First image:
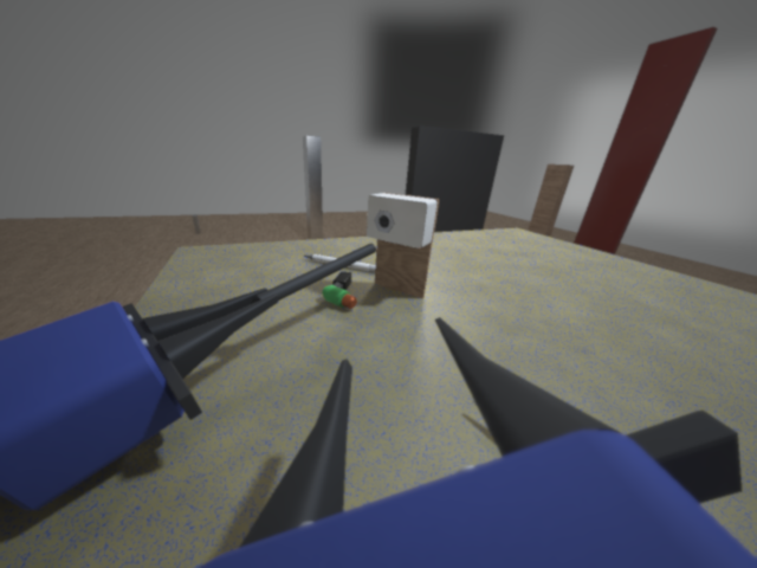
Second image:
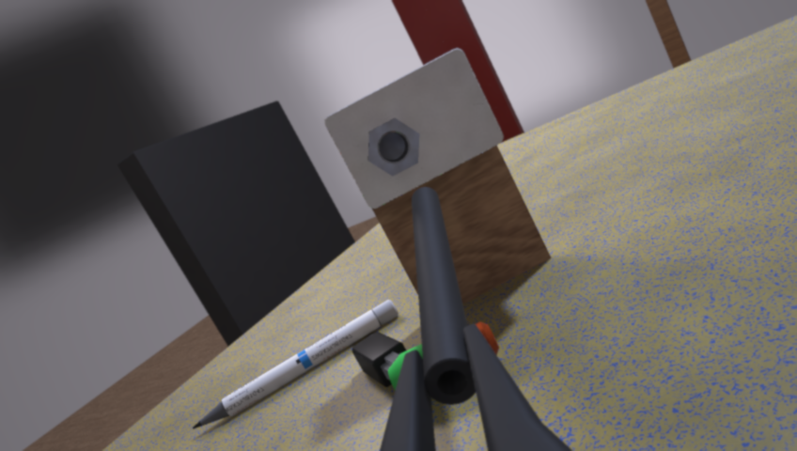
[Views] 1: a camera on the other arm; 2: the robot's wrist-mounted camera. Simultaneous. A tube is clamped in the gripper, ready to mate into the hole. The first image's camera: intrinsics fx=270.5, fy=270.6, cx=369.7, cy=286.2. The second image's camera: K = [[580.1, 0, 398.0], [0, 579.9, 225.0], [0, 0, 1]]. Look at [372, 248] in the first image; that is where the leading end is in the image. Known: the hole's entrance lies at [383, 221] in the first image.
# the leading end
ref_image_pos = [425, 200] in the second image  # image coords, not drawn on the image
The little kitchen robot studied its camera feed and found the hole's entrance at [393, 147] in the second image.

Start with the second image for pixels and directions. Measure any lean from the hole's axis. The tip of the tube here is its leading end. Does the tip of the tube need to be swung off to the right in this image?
No.

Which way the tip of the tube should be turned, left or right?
It should be turned to the left.

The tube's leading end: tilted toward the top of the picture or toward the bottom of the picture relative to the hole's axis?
up

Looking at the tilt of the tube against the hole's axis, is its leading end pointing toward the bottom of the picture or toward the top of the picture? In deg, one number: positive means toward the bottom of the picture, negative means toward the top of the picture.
-10

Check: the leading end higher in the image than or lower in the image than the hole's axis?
lower

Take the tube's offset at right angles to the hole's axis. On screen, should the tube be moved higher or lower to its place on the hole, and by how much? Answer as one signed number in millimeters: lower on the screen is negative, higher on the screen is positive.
+22 mm

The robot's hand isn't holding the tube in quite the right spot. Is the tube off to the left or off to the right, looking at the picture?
It's off to the right.

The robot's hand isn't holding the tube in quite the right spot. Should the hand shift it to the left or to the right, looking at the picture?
It should shift it to the left.
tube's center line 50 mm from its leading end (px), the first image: [338, 264]
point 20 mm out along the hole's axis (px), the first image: [374, 224]
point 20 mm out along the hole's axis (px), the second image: [396, 148]
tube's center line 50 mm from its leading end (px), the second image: [431, 241]
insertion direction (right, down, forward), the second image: [-0.06, -0.16, 0.99]
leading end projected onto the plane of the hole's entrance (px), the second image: [419, 194]
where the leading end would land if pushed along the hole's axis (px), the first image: [382, 243]

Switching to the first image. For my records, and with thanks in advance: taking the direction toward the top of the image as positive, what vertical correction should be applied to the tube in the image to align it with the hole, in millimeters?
+23 mm
